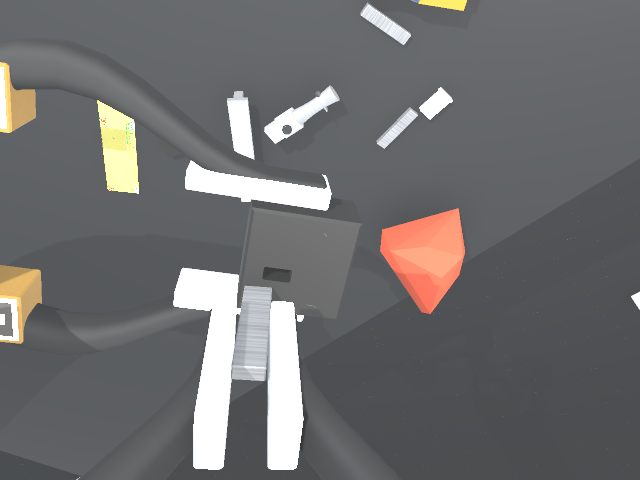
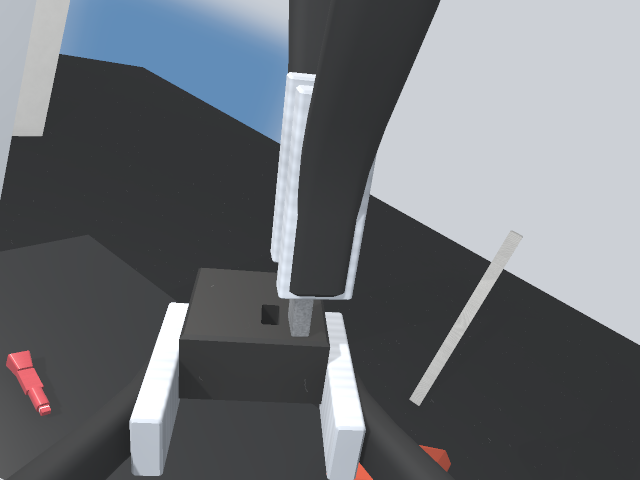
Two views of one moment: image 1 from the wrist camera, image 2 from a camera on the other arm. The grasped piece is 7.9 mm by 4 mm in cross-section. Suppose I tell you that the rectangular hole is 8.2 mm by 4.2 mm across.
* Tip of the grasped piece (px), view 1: [257, 291]
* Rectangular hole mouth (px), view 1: [277, 274]
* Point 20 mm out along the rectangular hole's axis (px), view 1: [278, 315]
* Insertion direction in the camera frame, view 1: [-0.08, -0.44, 0.89]
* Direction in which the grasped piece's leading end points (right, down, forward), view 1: [-0.04, -0.42, 0.90]
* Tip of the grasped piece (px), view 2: [298, 326]
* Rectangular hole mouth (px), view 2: [270, 314]
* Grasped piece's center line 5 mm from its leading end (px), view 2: [300, 308]
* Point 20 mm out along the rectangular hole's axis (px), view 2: [278, 237]
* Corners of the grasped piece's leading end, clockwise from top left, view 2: [287, 315], [304, 315], [309, 337], [291, 337]
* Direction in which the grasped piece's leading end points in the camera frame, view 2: [-0.11, 0.88, 0.46]
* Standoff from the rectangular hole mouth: 0.3 mm
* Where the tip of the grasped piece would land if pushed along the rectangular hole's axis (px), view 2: [297, 327]
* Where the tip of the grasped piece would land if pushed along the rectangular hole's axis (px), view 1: [257, 291]
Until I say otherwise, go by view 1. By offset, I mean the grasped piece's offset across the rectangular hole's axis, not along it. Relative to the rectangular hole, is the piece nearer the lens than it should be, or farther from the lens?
Farther
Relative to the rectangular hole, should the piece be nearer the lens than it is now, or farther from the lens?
Nearer
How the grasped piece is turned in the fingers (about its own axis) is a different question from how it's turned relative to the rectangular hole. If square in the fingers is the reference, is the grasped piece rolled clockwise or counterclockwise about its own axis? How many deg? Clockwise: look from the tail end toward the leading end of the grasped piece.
0°
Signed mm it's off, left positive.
5.5 mm
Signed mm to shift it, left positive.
-5.5 mm
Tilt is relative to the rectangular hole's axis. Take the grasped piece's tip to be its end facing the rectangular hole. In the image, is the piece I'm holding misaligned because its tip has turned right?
Yes
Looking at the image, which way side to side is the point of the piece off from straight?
Right
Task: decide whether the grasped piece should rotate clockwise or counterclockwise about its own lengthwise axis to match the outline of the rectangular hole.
Clockwise
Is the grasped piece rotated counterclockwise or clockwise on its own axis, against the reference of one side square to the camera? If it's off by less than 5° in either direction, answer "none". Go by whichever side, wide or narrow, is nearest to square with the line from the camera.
none
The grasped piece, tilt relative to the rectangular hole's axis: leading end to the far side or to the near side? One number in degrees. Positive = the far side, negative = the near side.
1
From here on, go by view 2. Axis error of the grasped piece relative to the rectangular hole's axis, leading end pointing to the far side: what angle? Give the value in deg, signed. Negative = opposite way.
3
